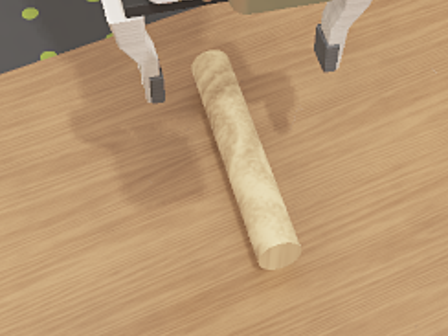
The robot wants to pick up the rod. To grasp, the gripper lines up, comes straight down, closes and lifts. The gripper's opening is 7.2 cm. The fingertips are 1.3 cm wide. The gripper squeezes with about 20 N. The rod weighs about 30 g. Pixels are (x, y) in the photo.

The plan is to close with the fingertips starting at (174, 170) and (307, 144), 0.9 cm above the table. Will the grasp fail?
No
